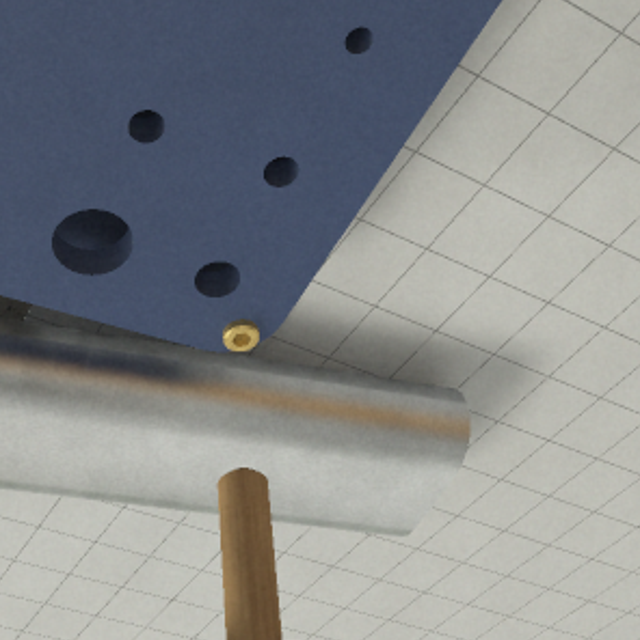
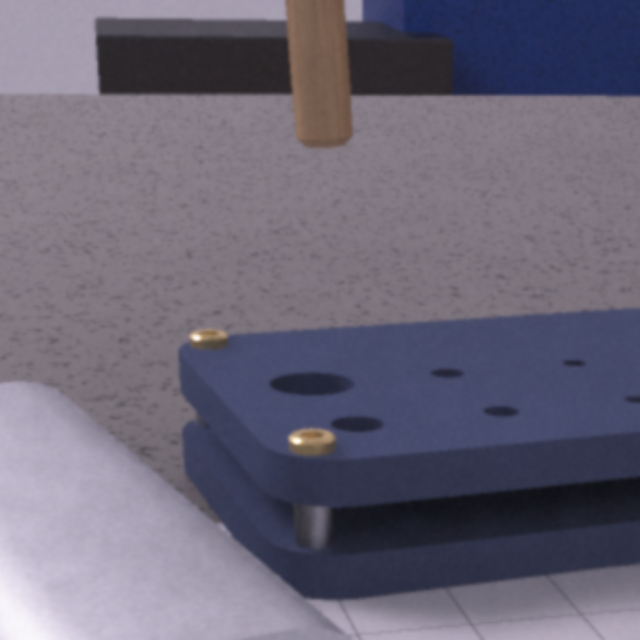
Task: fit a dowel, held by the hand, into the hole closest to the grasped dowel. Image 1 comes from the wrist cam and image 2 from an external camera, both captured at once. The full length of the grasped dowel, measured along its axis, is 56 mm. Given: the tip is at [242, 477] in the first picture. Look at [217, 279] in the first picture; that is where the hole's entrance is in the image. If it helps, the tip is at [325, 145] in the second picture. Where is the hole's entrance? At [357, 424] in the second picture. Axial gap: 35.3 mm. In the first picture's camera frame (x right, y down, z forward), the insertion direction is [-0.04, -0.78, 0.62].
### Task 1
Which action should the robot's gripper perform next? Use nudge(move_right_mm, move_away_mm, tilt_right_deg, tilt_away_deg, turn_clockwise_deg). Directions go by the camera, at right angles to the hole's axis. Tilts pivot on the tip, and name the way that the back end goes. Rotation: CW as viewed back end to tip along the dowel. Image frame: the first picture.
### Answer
nudge(0.7, -5.0, 3, -2, 0)
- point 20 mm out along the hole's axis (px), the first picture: [231, 371]
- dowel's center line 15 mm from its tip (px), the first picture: [249, 571]
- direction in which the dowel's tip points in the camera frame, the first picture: [0.01, -0.81, 0.59]
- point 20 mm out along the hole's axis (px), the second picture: [357, 269]
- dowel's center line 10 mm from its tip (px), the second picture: [318, 56]
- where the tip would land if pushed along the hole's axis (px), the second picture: [328, 431]
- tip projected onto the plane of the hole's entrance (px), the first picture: [216, 304]
